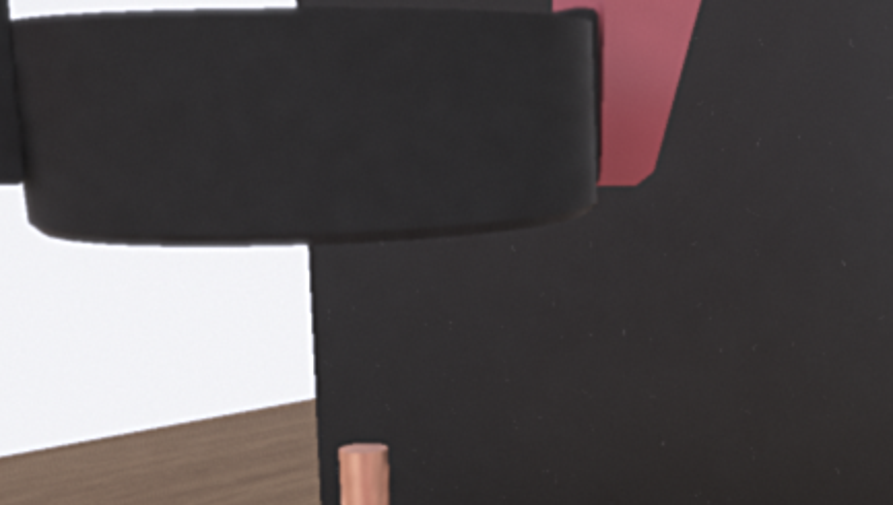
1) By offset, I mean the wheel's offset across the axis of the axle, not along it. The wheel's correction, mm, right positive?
2.0 mm

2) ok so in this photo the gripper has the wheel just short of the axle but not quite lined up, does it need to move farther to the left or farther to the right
farther to the right

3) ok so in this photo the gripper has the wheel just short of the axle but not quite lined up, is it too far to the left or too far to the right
too far to the left

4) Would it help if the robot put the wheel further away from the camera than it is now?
Yes

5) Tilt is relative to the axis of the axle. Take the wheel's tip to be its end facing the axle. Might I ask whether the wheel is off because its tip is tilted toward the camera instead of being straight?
No

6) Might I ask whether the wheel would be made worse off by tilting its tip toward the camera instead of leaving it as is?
No

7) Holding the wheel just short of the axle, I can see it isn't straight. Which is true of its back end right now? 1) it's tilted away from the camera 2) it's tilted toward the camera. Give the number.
2

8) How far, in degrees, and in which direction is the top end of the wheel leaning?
2° to the left
